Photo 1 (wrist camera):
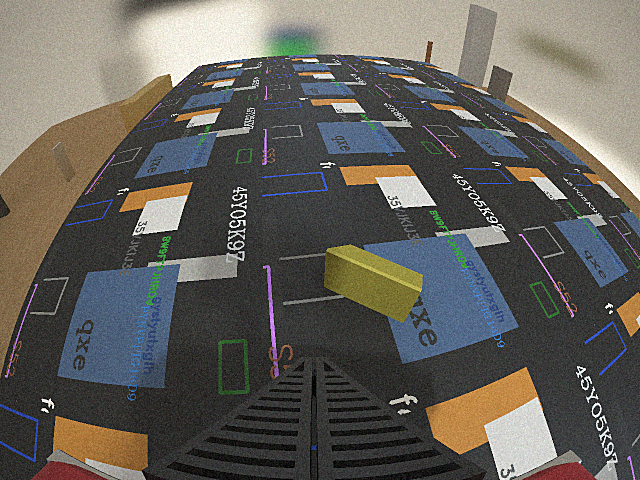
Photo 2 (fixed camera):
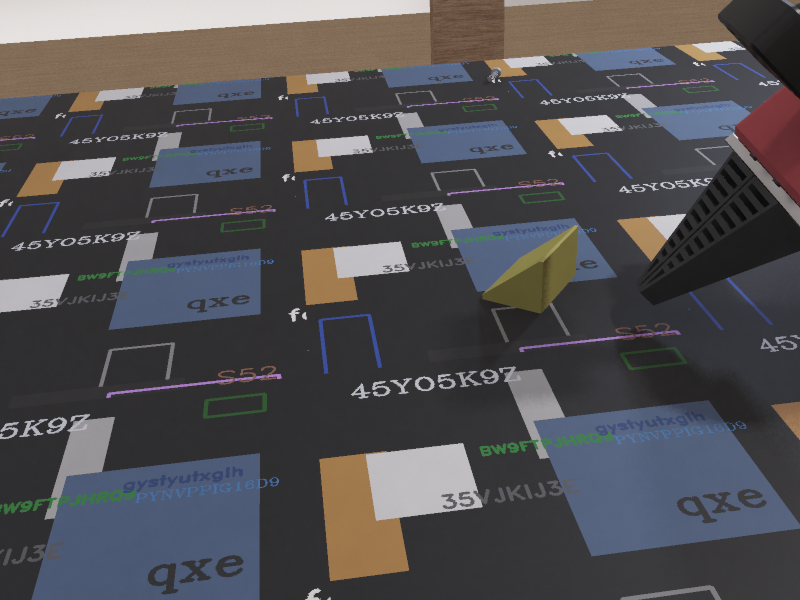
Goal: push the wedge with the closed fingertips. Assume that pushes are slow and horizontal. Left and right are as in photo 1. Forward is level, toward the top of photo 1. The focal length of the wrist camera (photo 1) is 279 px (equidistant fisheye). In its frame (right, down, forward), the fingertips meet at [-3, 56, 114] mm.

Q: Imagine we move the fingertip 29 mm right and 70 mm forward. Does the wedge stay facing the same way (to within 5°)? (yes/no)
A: no

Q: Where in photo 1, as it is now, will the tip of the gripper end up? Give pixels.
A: [364, 249]

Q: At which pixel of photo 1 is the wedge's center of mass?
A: [375, 277]
